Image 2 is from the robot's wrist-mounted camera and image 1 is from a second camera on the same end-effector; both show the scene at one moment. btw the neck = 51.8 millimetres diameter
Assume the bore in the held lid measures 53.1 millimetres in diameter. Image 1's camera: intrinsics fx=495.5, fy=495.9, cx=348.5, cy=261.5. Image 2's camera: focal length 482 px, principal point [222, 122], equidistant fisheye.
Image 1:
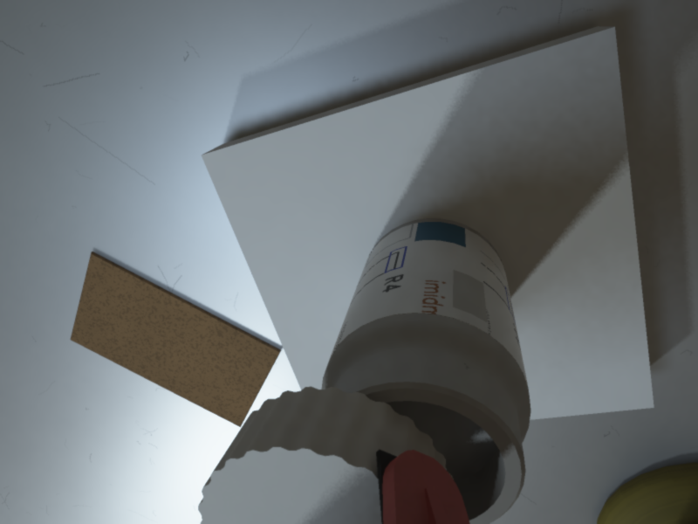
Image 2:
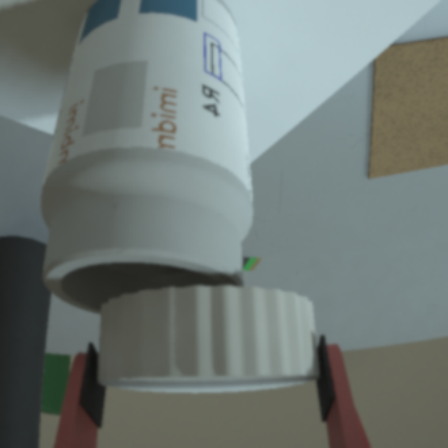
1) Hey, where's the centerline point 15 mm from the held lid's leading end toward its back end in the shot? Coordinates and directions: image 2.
[208, 367]

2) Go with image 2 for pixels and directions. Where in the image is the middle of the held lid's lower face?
[206, 314]

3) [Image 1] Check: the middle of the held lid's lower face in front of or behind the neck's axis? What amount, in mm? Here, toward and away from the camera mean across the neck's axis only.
7.6 mm behind

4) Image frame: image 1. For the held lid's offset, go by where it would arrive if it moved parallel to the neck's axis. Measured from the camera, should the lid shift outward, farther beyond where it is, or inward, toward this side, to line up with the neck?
Inward

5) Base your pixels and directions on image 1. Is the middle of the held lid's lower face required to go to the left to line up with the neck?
No

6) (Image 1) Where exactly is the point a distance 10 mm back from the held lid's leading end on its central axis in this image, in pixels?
[329, 512]

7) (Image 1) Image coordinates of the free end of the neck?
[416, 468]

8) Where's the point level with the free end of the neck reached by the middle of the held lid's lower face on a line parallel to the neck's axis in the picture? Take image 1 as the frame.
[342, 473]

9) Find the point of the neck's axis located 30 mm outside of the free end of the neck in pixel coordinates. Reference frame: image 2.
[139, 409]

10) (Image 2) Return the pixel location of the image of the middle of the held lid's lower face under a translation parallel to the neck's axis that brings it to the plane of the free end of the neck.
[206, 306]

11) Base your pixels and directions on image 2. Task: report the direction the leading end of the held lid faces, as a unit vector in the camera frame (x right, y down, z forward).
[-0.03, -0.81, 0.58]

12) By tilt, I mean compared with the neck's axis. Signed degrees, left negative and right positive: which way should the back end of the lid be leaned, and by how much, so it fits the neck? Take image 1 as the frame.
+4°

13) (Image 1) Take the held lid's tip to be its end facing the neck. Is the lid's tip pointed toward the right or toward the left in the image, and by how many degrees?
Toward the right, 4°

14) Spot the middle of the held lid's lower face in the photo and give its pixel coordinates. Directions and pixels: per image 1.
[340, 480]

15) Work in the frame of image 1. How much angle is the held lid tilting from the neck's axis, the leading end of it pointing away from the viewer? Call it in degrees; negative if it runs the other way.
2

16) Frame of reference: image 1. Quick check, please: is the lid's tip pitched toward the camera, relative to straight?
No

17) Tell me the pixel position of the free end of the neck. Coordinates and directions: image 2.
[142, 293]

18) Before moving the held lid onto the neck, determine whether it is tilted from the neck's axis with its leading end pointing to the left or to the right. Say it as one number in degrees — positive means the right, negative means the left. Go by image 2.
0
